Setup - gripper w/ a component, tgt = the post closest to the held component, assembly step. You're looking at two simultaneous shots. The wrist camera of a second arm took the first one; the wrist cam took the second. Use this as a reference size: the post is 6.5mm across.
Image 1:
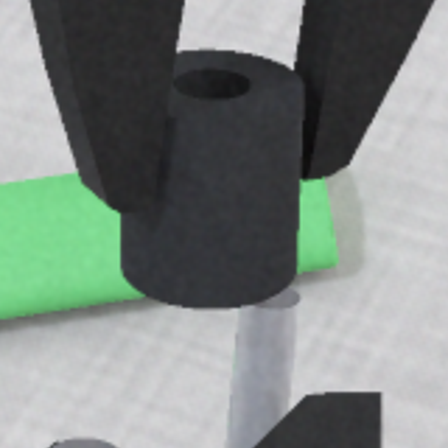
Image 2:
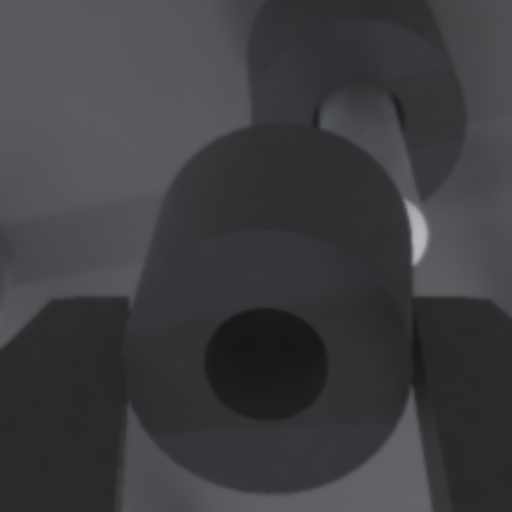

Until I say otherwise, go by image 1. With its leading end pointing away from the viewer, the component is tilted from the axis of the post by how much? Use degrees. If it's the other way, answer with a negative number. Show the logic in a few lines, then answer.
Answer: Leading end at (209, 268)
20 mm back along its center line: (212, 91)
If it were straight, that would be at (225, 87)
The difference has a component of 4.2 px toward the viewer
At about 3.38 px/mm, that's 4.2 / 3.38 = 1.2 mm
Its back end leans asin(1.2 / 20) = 3° that way, so its leading end points away from the viewer
Final answer: 3
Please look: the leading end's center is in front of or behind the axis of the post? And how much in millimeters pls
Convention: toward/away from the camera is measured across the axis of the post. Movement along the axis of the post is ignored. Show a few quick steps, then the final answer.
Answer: Image 1: leading end at (209, 268), post at (270, 295)
Image 2: leading end at (283, 241), post at (382, 236)
Let g be the gap along the axis, d the offset away from image 1's camera, and s the offset to the right in image 1
s ≈ -6.6 mm
In image 1 it looks 2.2 mm out along the axis: 0.91 g + 0.42 d + 0.01 s = 2.2
In image 2 it looks -1.0 mm out along the axis: 0.36 g - 0.61 d + 0.7 s = -1.0
Solving: g = 4.1 mm, d = -3.5 mm
Final answer: in front, 3.5 mm
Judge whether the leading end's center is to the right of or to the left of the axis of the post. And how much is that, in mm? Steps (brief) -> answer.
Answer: Leading end at (209, 268), post at (270, 295)
Gap along the axis ≈ 4.1 mm
Pushed straight on, it lands at (206, 304)
Its miss has a component of 63.1 px to the left
Scale that way ≈ 9.53 px/mm
Offset = 63.1 / 9.53 = 6.6 mm
Final answer: left, 6.6 mm
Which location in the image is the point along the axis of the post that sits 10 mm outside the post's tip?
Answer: (279, 209)
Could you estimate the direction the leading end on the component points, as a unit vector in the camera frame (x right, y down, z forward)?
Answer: [-0.06, 0.89, 0.45]
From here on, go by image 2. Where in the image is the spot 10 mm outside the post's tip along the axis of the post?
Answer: (393, 287)
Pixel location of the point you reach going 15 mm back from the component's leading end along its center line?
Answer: (271, 327)
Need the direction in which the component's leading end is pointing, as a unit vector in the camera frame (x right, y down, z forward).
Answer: [0.09, -0.32, 0.94]
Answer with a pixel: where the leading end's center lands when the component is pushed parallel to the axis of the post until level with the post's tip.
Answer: (282, 221)
